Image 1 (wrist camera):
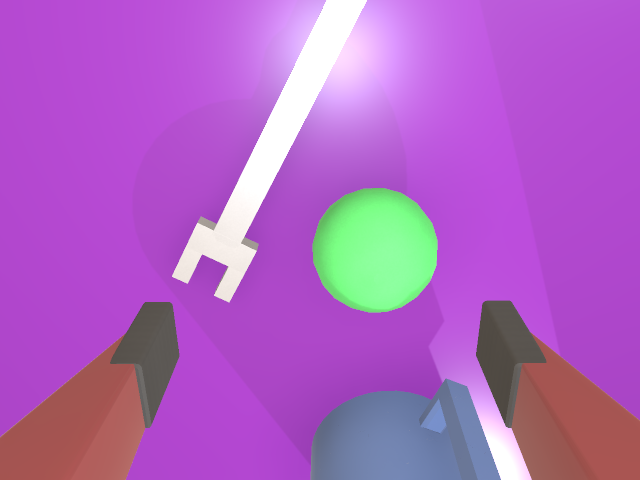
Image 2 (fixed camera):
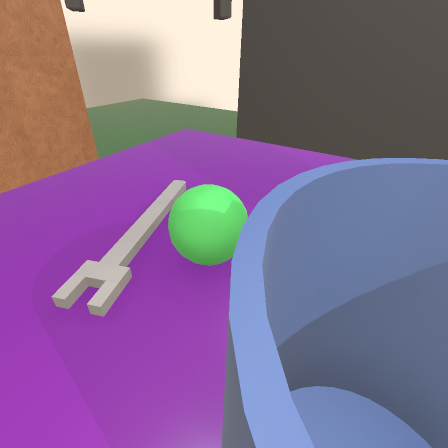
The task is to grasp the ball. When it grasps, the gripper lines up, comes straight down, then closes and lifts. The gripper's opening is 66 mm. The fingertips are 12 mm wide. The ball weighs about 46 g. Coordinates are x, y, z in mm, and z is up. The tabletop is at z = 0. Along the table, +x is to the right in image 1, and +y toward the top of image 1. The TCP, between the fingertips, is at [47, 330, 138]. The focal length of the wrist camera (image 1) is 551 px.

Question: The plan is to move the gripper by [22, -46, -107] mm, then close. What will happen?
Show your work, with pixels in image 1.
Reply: Open fingertips: [299, 282] and [453, 282]
Their height above the table: 30 mm
Way in: clear.
The fingers overlap it by 21 mm from their tips.
Width at the pads: 48 mm
Once gripped, the pads press on it about 20° from head-on.
Weight: about 46 g
Center of mass: [374, 250], 14 mm horizontally from the middle of where it's gripped
The pads can hold that.
Answer: It's held firmly, and lifts cleanly.

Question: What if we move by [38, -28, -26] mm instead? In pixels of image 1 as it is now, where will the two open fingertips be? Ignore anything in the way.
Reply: [344, 364] and [578, 363]

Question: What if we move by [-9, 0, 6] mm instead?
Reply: [126, 344] and [441, 344]
